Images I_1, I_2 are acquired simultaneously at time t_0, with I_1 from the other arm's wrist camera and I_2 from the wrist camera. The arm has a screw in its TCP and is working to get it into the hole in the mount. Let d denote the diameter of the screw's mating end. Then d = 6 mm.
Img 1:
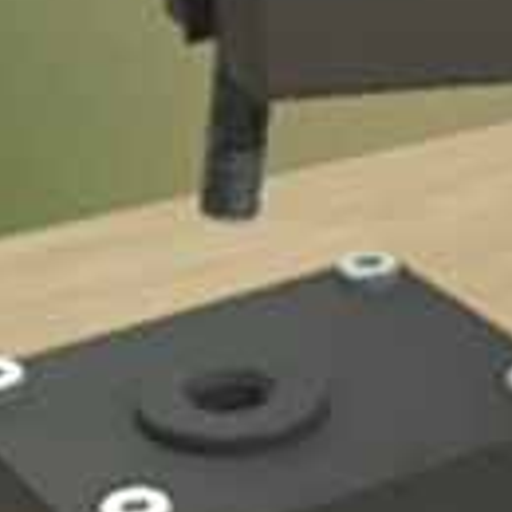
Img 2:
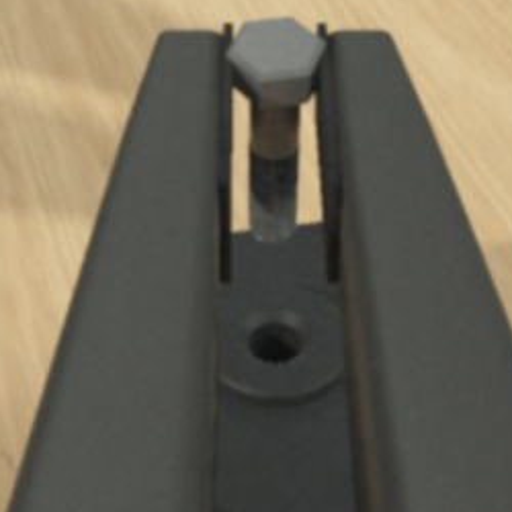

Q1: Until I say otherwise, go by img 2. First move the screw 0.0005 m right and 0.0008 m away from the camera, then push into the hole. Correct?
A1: No. Swing the screw's tail end 10° away from the camera, pivoting on its tip. Then make that move, and slide it straight in.
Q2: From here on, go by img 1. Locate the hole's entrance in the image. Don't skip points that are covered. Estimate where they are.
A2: (230, 389)
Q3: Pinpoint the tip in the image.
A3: (228, 212)
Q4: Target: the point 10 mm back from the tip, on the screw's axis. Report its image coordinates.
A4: (239, 109)
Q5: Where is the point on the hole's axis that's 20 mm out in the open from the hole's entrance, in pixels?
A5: (217, 199)
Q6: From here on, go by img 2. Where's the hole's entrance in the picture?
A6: (275, 336)
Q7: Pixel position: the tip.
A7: (272, 224)
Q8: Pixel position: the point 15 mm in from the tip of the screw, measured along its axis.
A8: (274, 136)
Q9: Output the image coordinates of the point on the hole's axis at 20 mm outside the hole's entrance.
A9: (277, 211)
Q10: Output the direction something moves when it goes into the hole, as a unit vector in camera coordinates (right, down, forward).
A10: [0.00, 0.89, 0.46]
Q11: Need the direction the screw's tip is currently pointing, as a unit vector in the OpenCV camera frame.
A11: [0.00, 0.80, 0.60]
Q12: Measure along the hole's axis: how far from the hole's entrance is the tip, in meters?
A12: 0.0188 m
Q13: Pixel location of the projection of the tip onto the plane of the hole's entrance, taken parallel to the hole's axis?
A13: (271, 340)
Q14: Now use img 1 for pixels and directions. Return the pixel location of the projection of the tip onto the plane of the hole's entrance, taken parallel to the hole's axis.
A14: (240, 390)
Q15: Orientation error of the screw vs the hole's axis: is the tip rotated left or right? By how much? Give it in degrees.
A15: 9° left
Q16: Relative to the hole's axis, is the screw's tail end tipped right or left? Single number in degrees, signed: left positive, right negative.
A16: -9
